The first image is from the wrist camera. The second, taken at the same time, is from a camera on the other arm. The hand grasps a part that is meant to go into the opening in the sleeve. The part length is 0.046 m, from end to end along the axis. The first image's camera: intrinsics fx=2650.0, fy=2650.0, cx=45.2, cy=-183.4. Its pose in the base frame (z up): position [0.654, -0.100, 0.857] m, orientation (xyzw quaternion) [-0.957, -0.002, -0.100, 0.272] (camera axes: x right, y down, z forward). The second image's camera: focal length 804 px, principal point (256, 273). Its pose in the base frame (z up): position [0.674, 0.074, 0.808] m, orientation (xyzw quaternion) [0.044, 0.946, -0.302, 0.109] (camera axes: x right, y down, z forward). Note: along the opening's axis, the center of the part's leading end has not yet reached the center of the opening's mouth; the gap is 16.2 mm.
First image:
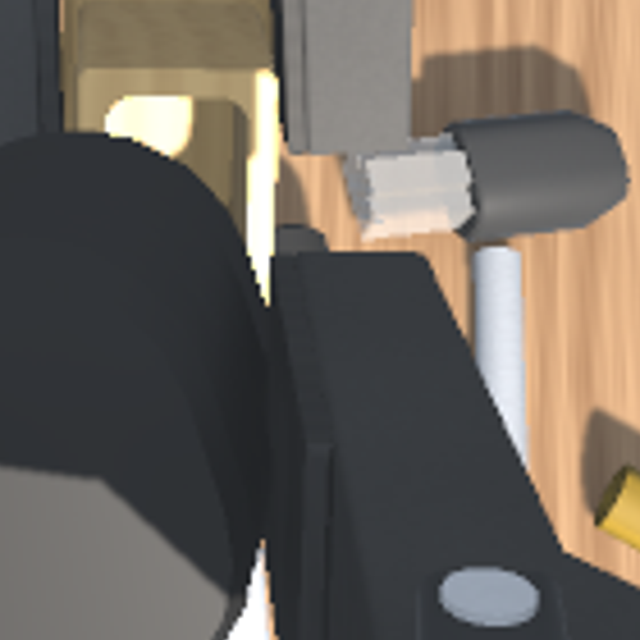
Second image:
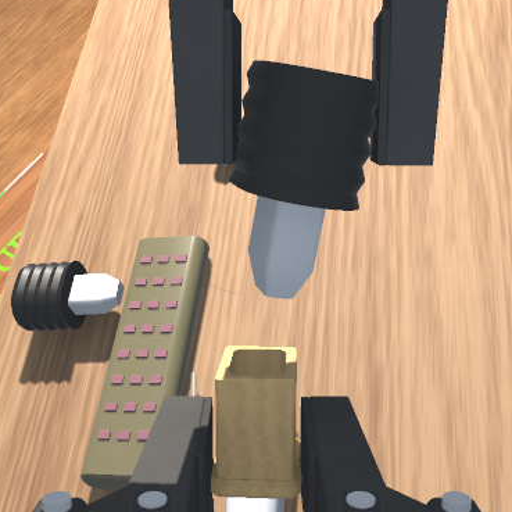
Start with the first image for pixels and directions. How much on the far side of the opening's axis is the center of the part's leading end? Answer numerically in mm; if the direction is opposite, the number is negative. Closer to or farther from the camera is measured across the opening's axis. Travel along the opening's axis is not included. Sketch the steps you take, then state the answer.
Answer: The first image: tip at (140, 246), opening at (175, 200)
The second image: tip at (273, 291), opening at (258, 361)
Let g be the gap along the axis, d the offset away from the first image's camera, and s the offset to the right in the first image
s ≈ -3.1 mm
In the first image it looks 3.1 mm out along the axis: 0.33 g + 0.94 d + 0.02 s = 3.1
In the second image it looks 14.7 mm out along the axis: 0.95 g + 0.32 d - 0.02 s = 14.7
Solving: g = 16.2 mm, d = -2.3 mm
Answer: -2.3
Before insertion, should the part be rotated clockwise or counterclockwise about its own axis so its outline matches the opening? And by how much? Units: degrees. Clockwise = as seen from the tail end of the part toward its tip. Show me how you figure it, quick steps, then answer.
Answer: Across its tip, its midline runs from (103, 255) to (178, 236)
Matched to the opening, that would run from (101, 243) to (180, 248)
So it's rolled about 19° counterclockwise
Answer: clockwise, 19 degrees
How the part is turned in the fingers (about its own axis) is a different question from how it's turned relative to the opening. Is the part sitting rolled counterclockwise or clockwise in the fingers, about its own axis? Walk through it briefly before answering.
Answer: Across its tip, its midline runs from (103, 255) to (178, 236)
Square in the fingers, that would run from (101, 243) to (180, 248)
So it's rolled about 19° counterclockwise
Answer: counterclockwise
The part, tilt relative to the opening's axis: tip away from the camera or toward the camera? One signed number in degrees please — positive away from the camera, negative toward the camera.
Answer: 1
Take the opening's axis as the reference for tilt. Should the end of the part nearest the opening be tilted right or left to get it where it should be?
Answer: left
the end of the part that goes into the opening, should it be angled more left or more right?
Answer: left
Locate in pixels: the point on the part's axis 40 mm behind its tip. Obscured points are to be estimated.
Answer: (44, 459)
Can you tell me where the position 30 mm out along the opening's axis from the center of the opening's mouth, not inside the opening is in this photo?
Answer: (191, 337)
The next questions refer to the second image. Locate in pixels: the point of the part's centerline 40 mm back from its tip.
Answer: (309, 101)
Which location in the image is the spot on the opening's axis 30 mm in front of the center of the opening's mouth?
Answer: (258, 225)
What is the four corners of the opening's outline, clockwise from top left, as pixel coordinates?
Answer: (234, 348), (287, 349), (284, 376), (226, 374)
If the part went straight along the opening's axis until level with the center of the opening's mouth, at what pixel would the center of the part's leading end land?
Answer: (273, 364)
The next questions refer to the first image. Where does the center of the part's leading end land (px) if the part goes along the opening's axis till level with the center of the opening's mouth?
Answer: (135, 178)
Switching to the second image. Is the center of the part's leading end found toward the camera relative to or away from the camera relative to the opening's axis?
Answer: toward
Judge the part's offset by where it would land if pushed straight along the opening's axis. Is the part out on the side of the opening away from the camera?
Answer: No
